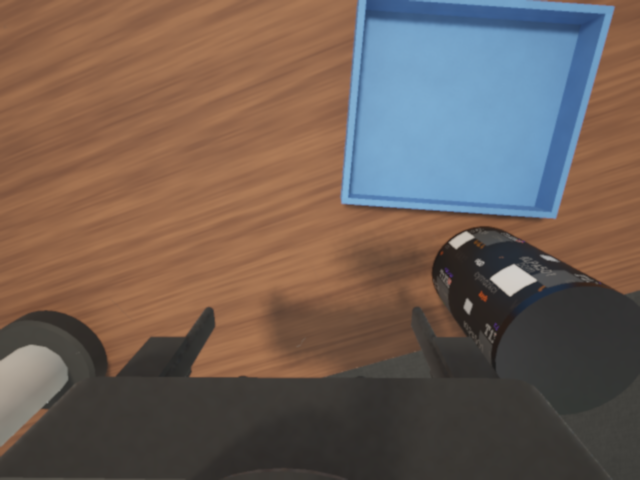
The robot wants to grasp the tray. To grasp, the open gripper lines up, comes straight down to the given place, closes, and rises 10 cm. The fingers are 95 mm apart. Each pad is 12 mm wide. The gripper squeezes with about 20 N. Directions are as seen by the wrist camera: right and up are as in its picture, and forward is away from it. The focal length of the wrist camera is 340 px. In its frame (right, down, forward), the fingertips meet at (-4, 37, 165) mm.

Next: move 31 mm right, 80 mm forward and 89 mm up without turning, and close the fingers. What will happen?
It's held firmly, and lifts cleanly.

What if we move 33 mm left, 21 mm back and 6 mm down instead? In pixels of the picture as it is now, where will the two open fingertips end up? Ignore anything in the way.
(124, 341) and (346, 342)

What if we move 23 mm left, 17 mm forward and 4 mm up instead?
(181, 303) and (358, 303)

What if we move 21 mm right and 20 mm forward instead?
(264, 309) and (439, 308)

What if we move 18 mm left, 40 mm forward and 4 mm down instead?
(206, 309) and (363, 308)

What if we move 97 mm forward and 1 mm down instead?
(254, 290) and (377, 289)

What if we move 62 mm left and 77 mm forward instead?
(162, 292) and (294, 292)

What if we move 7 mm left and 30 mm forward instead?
(220, 305) and (385, 304)

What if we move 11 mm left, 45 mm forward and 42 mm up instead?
(220, 233) and (373, 232)
